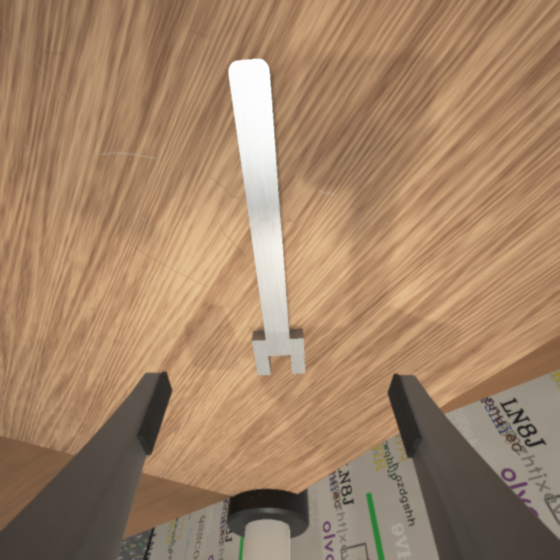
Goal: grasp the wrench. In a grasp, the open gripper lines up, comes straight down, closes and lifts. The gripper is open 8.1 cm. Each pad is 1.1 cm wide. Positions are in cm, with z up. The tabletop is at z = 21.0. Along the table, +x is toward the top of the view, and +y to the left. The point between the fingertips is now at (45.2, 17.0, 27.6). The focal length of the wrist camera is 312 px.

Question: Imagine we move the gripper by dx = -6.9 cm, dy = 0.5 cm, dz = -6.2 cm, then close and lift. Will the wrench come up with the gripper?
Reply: Yes

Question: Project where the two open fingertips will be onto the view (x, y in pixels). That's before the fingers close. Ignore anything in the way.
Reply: (212, 367) and (335, 369)

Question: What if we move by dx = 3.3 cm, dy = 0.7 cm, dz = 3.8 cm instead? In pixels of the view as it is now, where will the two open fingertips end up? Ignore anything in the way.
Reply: (52, 436) and (441, 440)

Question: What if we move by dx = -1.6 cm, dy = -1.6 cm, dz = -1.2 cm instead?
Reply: (222, 380) and (410, 381)

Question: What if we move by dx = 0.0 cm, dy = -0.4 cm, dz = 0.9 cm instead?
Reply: (173, 402) and (408, 405)

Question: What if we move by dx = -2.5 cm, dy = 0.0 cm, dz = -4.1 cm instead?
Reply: (203, 345) and (358, 346)

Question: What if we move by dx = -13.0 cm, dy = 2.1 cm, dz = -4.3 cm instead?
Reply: (195, 443) and (308, 444)

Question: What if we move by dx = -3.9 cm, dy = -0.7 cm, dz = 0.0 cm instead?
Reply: (204, 436) and (387, 438)

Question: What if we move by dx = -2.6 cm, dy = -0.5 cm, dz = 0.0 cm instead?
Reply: (194, 419) and (388, 421)

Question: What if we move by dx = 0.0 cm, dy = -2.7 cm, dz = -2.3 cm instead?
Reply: (249, 335) and (438, 336)
